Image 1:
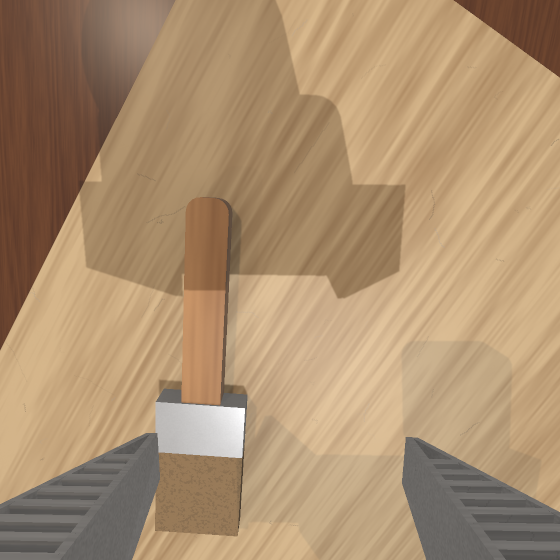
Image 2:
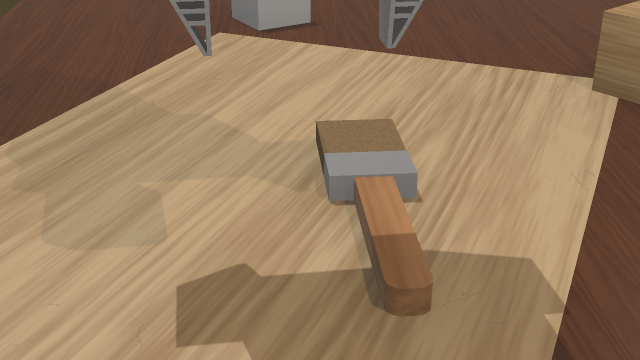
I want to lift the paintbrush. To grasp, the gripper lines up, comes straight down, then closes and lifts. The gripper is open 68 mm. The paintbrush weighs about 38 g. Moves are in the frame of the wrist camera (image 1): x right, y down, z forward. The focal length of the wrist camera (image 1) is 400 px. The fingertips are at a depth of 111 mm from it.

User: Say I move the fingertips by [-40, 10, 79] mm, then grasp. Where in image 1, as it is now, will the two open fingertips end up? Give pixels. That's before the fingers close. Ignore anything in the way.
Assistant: [125, 404] and [267, 406]

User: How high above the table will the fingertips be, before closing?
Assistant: 8 mm

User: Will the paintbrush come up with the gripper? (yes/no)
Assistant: yes

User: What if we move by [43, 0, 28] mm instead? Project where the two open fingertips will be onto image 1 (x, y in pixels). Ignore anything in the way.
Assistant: [305, 420] and [501, 423]

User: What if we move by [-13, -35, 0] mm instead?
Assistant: [112, 331] and [357, 334]

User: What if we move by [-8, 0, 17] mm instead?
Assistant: [149, 432] and [362, 436]
